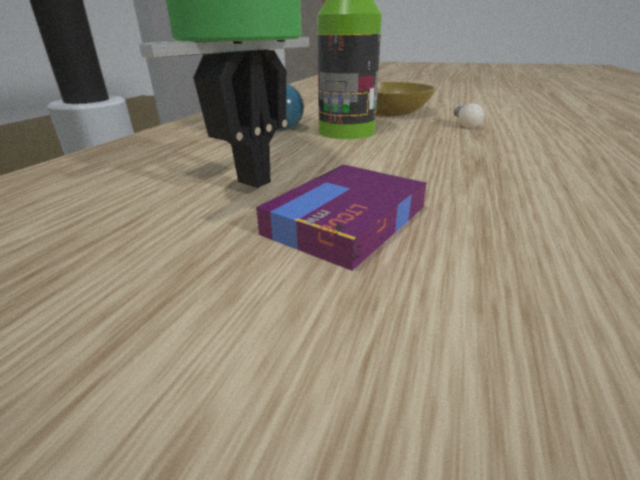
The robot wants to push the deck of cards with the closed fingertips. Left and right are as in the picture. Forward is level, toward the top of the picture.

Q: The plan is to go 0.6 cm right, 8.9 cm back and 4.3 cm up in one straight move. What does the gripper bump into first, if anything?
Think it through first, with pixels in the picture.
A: Path of the gripper's tip: [254, 182] to [225, 162]
Height above the table: 0.7 cm to 5.0 cm
Nothing is in the way.
Answer: Nothing
